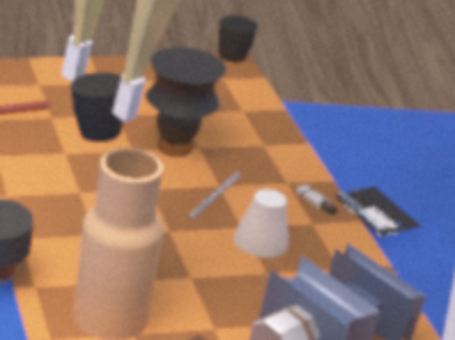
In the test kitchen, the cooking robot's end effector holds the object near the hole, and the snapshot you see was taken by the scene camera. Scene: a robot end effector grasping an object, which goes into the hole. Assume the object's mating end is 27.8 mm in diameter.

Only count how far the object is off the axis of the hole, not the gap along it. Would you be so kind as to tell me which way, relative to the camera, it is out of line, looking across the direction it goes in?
Away from the camera

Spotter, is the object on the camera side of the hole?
No

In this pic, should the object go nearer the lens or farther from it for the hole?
Nearer

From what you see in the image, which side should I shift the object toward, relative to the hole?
The right

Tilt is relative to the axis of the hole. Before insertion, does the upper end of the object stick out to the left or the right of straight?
left

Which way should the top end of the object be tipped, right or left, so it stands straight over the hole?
It should be tipped right.

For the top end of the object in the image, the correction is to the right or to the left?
right
